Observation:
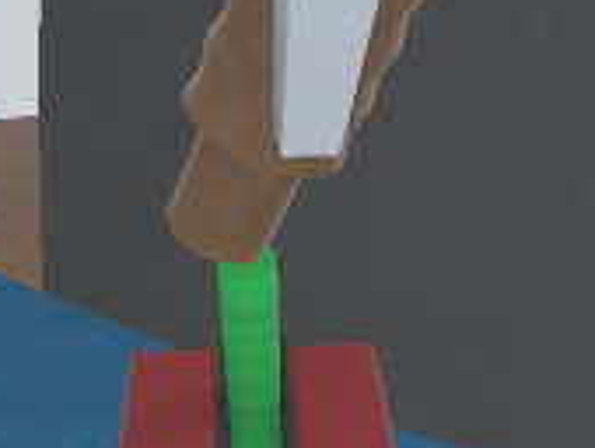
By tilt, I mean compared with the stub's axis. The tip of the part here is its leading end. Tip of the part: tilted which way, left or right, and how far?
24° to the left
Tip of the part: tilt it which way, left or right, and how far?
24° to the right
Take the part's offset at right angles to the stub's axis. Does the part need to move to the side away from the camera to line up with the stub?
Yes
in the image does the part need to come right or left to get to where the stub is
right
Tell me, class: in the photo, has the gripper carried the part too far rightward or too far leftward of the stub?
It has carried it too far leftward.
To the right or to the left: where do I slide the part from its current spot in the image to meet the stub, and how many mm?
To the right, 3 mm
